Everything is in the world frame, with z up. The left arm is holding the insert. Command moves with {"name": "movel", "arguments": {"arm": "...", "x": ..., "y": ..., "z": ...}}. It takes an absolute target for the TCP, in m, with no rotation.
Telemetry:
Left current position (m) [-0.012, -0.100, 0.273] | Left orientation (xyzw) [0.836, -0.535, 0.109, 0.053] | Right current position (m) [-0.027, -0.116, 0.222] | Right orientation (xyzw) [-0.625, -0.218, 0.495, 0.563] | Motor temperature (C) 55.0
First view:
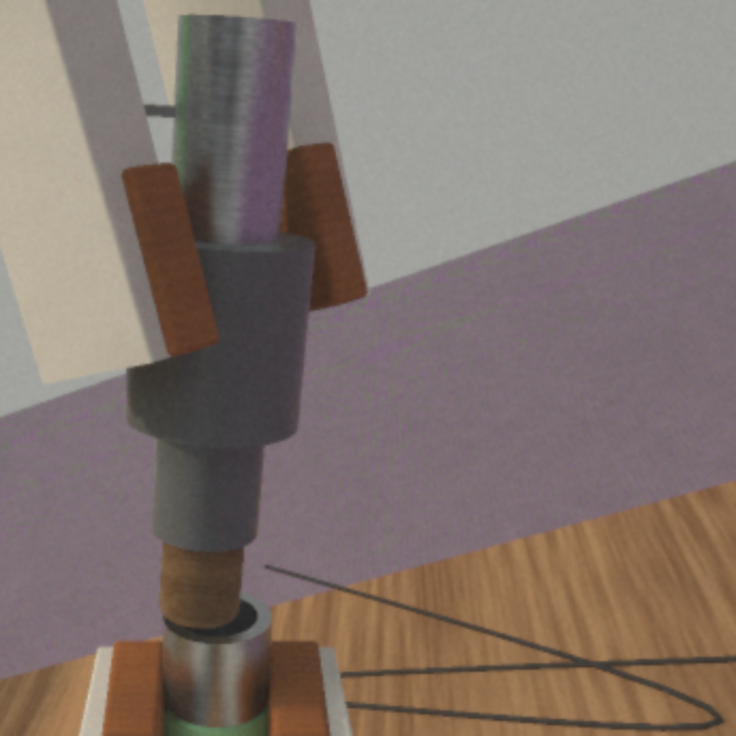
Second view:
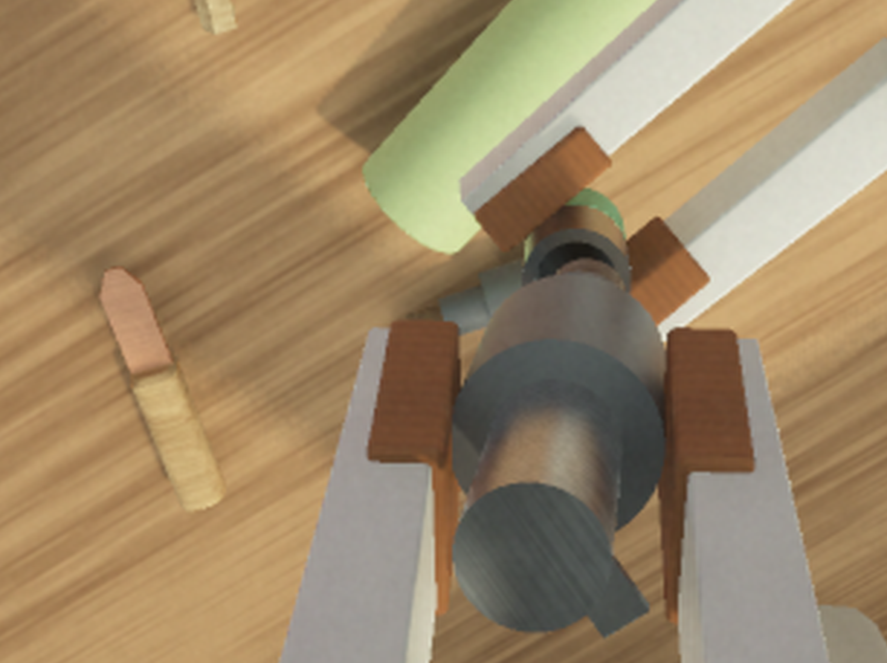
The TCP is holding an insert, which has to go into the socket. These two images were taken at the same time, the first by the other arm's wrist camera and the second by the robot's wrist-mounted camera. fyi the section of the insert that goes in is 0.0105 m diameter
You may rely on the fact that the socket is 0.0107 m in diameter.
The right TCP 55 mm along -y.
{"name": "movel", "arguments": {"arm": "right", "x": -0.027, "y": -0.171, "z": 0.222}}
